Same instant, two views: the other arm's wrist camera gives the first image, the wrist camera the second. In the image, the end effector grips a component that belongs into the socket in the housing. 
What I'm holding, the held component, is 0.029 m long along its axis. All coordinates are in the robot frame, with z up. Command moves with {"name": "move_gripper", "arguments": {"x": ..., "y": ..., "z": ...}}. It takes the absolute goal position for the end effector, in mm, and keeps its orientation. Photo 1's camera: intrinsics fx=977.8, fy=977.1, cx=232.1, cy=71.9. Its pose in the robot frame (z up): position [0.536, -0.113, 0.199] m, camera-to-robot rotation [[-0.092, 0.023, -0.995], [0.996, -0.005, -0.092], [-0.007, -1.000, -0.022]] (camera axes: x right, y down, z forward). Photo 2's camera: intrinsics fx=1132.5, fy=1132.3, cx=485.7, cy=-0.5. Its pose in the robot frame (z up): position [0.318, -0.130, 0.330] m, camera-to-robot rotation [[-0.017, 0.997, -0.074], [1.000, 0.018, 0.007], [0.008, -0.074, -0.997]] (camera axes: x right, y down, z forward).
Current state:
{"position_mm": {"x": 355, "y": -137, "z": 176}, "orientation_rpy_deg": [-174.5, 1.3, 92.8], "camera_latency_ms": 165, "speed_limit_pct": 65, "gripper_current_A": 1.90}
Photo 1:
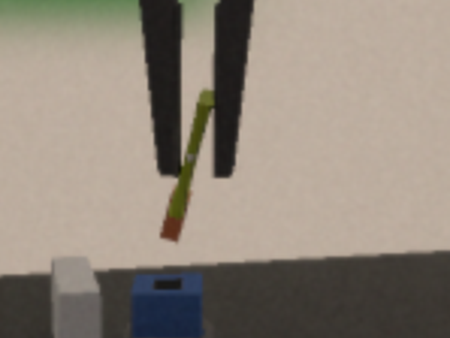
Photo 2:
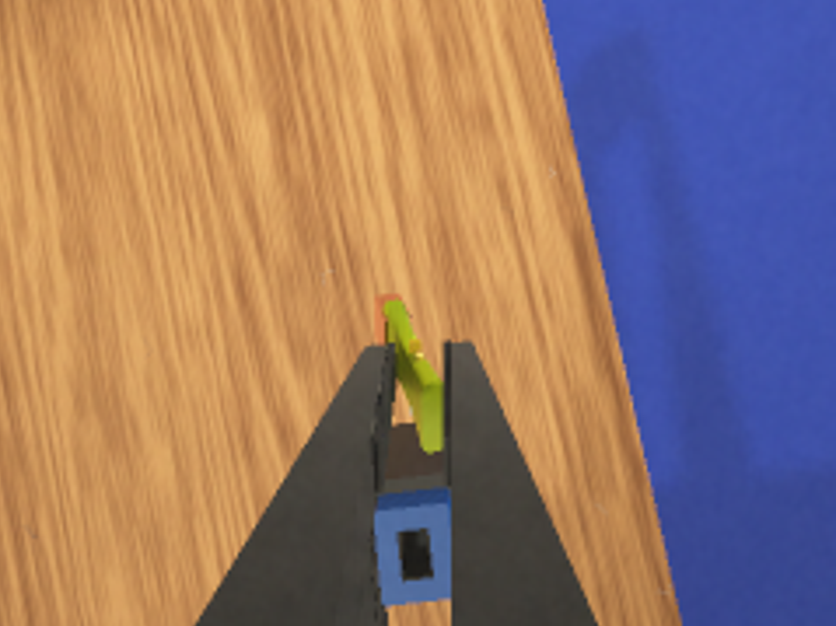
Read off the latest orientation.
[-174.5, 1.3, 92.8]
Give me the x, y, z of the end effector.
{"x": 355, "y": -137, "z": 176}
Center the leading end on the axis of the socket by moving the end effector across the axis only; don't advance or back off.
{"name": "move_gripper", "arguments": {"x": 389, "y": -132, "z": 176}}
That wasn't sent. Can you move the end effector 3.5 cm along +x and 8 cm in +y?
{"name": "move_gripper", "arguments": {"x": 390, "y": -57, "z": 176}}
